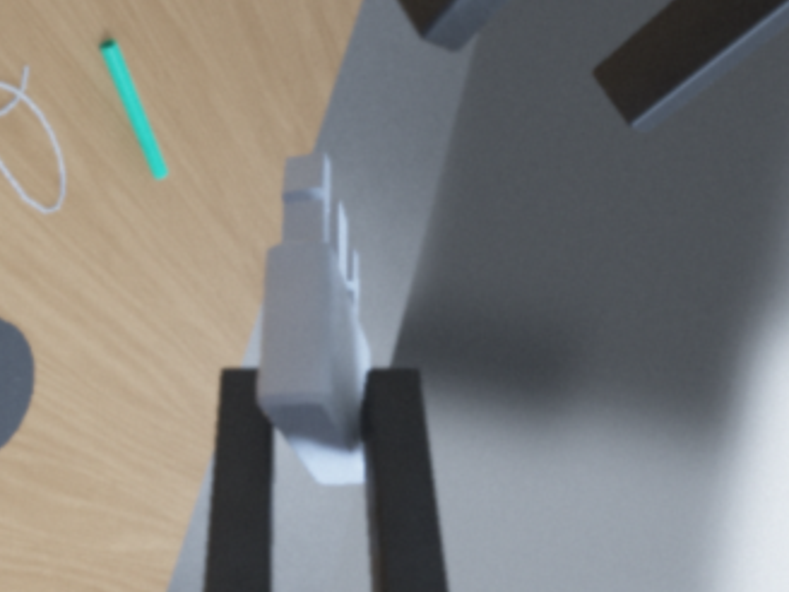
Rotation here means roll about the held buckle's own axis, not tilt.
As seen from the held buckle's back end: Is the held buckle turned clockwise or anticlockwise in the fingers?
anticlockwise
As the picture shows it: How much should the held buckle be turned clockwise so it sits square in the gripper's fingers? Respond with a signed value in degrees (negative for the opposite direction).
14.1
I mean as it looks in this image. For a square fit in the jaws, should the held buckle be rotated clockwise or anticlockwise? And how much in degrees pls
14.1 degrees clockwise
